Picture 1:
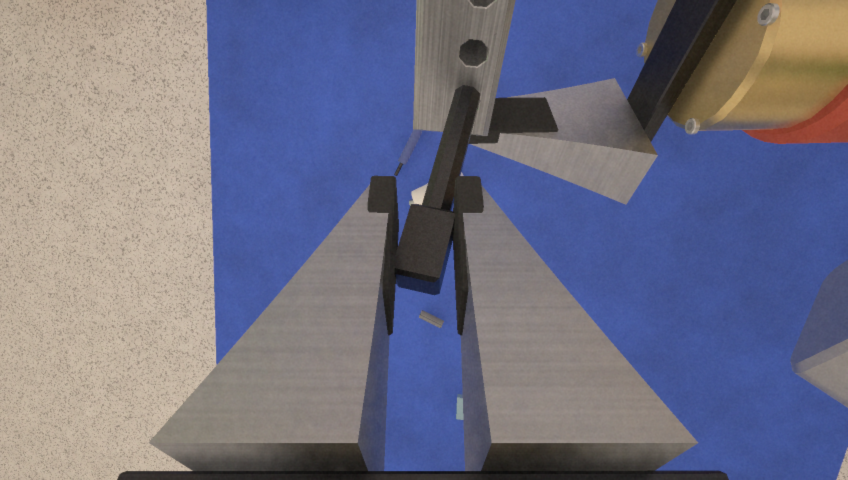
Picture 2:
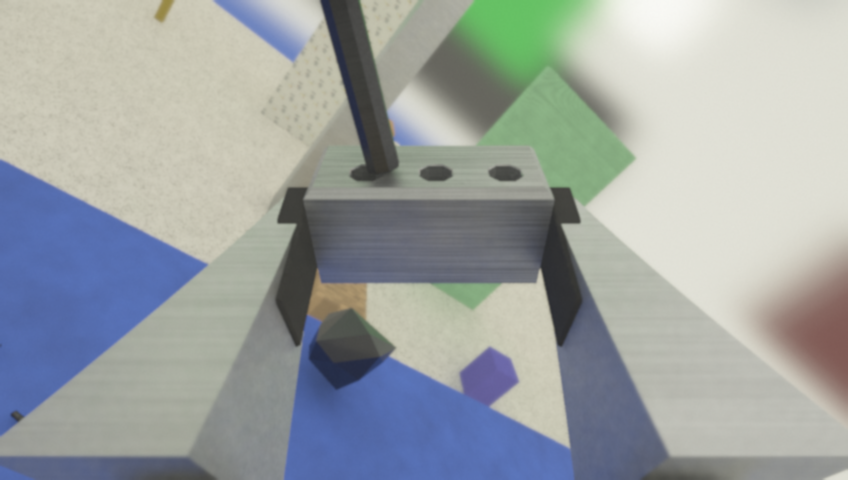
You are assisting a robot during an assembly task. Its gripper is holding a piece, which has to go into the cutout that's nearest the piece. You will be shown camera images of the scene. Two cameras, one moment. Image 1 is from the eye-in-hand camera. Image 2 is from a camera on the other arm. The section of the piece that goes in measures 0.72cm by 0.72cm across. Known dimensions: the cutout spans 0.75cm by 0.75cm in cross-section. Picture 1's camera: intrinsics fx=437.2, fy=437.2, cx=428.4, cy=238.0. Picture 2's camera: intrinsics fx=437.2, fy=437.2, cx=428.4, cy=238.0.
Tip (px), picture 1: x=468, y=93
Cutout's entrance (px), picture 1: x=466, y=103
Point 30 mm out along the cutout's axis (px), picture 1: x=463, y=177
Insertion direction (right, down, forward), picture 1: [0.07, -0.81, 0.59]
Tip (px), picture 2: x=384, y=169
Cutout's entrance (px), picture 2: x=366, y=172
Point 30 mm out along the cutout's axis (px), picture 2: x=352, y=32
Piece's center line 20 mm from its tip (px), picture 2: x=360, y=79
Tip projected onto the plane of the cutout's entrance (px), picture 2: x=384, y=172
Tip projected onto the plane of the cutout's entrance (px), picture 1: x=468, y=91
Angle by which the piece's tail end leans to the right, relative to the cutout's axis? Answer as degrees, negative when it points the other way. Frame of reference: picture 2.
-9.9
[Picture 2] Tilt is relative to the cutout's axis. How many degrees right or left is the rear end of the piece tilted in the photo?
9.9° left.
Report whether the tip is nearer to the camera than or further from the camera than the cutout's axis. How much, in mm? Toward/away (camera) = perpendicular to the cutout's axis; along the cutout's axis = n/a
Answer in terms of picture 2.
0.6 mm nearer
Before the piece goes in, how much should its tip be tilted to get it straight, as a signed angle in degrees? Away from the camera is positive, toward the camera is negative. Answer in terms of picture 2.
+10.8°
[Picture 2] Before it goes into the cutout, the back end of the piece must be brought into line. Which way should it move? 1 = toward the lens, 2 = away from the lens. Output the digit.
1
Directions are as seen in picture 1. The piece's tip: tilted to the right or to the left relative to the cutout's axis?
Right
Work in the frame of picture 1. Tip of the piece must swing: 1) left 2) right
1
